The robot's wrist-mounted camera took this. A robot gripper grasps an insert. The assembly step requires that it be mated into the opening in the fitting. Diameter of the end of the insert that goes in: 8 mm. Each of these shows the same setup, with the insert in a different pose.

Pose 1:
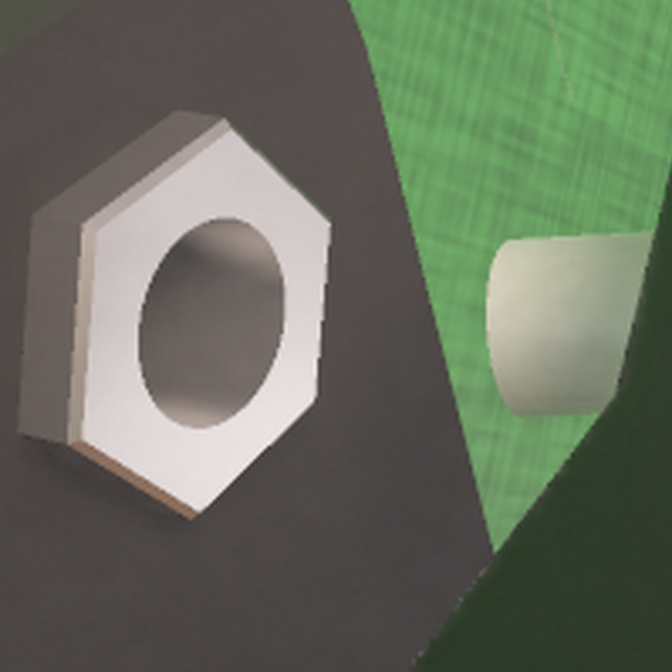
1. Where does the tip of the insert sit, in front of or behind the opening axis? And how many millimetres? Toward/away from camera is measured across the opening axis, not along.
behind, 1.8 mm
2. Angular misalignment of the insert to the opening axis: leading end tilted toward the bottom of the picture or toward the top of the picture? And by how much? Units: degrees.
down, 13.8 degrees
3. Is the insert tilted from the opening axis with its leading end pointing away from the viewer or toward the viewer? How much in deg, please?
toward, 10.3 degrees
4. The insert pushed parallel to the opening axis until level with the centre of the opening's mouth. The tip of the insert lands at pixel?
(251, 277)
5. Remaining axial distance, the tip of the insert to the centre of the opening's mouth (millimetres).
14.2 mm

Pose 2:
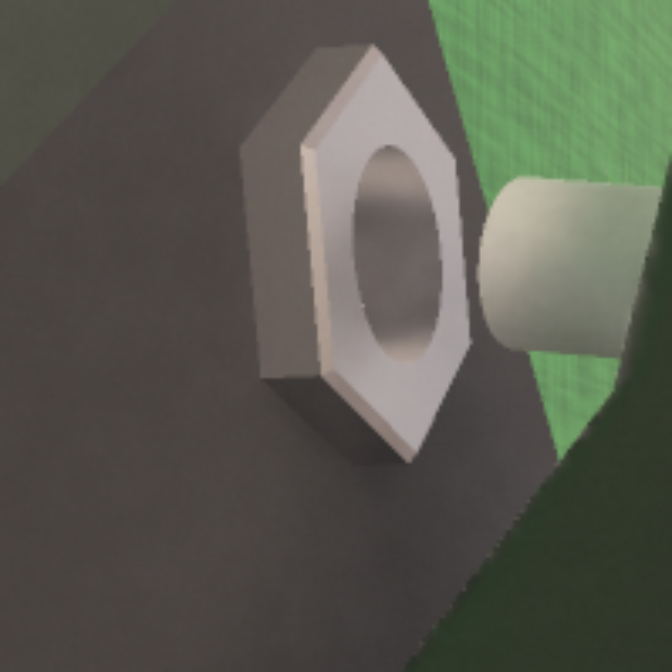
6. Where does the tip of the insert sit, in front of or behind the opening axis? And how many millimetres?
behind, 3.5 mm
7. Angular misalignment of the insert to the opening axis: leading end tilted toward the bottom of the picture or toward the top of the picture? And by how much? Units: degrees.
up, 7.2 degrees
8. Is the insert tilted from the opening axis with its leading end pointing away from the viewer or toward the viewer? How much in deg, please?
away, 8.3 degrees
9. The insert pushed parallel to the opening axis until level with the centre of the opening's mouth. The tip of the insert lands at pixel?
(431, 268)
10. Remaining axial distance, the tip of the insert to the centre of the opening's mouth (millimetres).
4.3 mm

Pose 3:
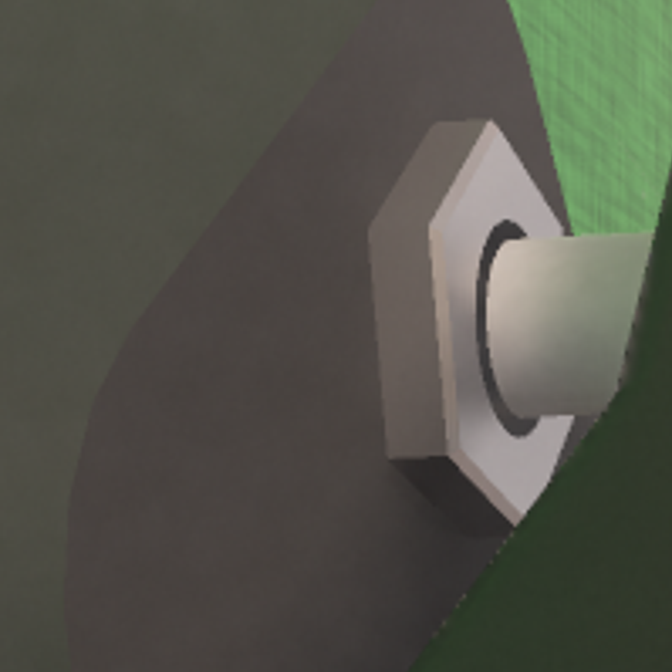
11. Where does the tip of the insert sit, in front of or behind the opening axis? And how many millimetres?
0.0 mm
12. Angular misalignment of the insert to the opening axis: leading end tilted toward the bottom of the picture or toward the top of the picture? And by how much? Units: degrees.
0.0 degrees
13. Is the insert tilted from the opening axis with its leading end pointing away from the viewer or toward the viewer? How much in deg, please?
0.0 degrees
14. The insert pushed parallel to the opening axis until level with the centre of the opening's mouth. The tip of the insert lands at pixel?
(515, 329)
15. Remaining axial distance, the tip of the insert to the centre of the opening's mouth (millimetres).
0.1 mm
